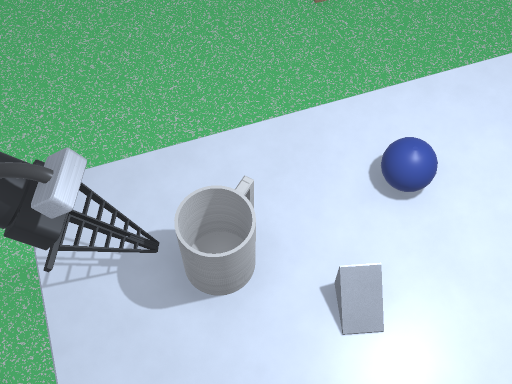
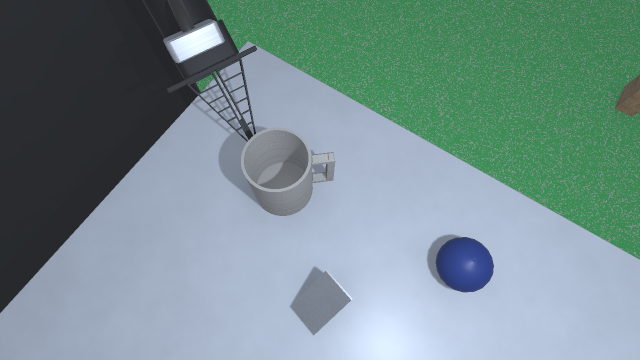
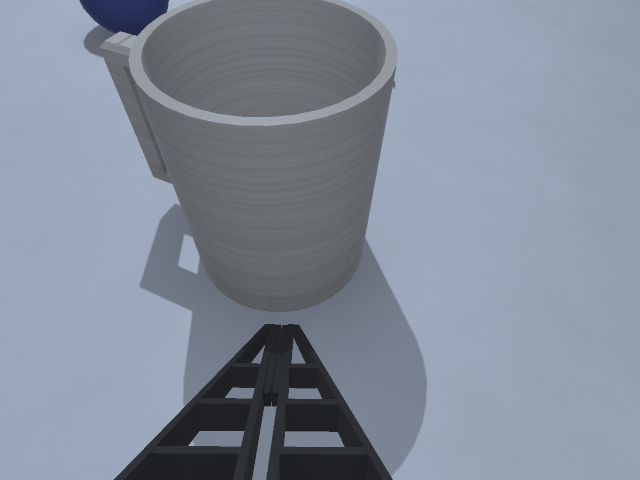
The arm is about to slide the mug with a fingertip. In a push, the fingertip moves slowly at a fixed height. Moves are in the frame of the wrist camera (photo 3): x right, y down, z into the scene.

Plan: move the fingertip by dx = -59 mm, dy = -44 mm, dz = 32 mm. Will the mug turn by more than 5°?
No

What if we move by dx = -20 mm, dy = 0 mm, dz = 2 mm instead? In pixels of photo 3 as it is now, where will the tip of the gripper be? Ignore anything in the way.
[225, 328]
